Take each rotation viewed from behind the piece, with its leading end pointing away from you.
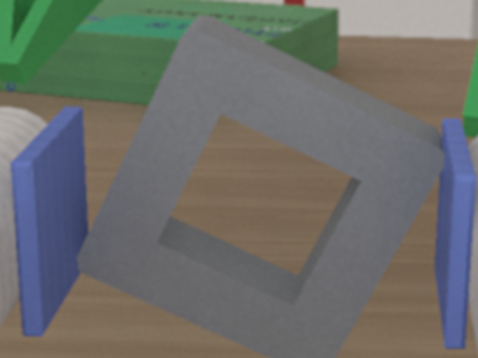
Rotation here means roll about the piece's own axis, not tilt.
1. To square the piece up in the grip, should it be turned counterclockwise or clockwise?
Counterclockwise
